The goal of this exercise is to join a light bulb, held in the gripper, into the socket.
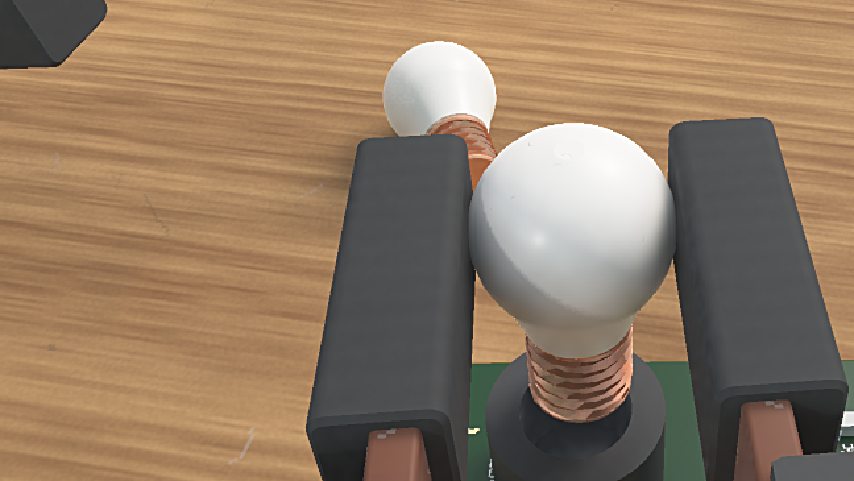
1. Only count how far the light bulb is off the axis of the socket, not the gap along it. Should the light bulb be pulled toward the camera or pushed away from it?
pulled
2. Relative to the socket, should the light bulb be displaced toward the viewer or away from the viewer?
Toward the viewer
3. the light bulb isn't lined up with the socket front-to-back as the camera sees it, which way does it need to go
forward, toward the camera
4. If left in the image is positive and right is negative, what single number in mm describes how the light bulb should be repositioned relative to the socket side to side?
+0.8 mm
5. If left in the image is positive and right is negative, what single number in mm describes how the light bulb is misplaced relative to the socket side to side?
-0.8 mm
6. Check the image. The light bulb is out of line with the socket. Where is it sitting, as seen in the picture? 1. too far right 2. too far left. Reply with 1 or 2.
1
